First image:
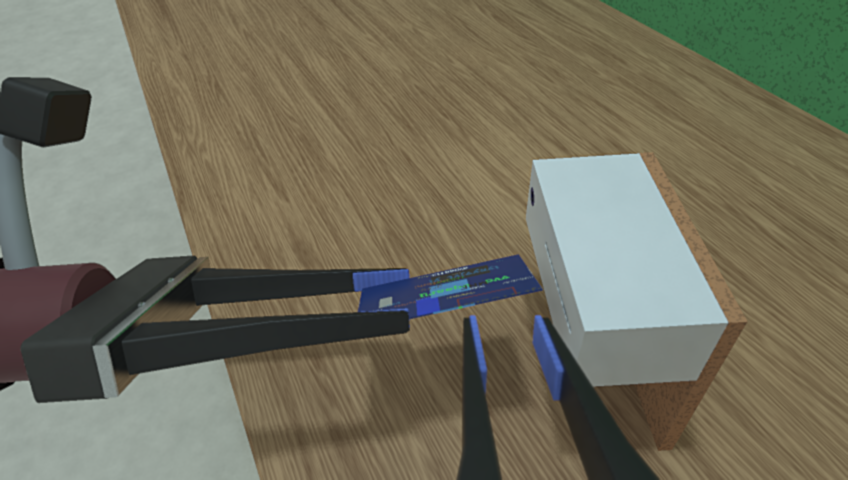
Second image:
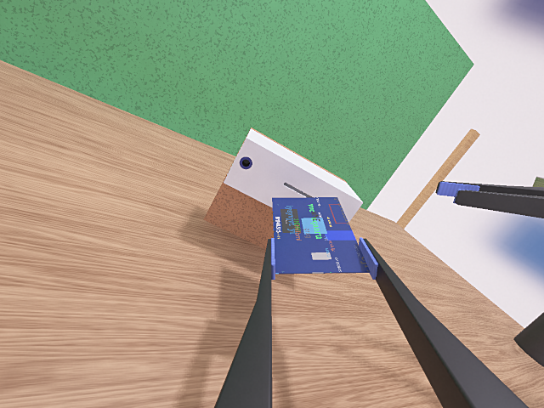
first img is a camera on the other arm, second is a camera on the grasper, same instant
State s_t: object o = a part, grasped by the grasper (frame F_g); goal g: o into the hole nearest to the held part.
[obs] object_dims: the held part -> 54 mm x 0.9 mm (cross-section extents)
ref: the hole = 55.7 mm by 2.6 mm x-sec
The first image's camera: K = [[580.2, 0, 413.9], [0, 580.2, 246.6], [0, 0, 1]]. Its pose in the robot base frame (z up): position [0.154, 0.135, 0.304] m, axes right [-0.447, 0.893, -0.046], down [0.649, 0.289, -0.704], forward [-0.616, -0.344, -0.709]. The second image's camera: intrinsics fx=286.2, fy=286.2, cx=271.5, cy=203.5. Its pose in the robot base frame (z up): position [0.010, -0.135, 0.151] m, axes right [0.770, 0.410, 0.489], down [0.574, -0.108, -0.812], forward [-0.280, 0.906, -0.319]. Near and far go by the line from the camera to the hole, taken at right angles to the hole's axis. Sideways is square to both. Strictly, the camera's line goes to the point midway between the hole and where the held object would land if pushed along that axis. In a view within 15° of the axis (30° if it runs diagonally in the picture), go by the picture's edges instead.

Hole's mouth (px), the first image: (557, 283)
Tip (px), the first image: (529, 270)
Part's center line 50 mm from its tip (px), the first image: (429, 292)
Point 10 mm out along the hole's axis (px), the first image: (536, 285)
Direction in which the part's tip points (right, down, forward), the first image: [0.98, -0.22, -0.04]
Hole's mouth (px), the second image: (311, 198)
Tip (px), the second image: (304, 197)
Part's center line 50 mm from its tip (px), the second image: (313, 234)
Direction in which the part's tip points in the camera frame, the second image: [-0.02, -0.52, 0.86]
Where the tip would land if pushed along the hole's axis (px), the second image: (303, 193)
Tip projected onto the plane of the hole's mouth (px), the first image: (553, 269)
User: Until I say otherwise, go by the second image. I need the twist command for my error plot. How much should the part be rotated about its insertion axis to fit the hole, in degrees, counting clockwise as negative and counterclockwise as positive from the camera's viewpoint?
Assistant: -29.2°
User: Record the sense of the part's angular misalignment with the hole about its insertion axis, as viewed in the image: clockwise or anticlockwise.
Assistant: anticlockwise
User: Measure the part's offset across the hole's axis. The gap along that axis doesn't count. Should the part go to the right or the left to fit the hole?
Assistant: It should go to the right.
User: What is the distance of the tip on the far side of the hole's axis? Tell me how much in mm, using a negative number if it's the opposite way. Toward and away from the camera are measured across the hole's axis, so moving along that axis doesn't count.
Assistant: -7
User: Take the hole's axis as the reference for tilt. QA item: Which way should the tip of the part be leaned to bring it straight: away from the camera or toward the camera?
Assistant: The tip should be leaned 8.8° away from the camera.
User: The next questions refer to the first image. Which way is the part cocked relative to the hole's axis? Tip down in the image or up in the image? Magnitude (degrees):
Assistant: Up, 8.9°
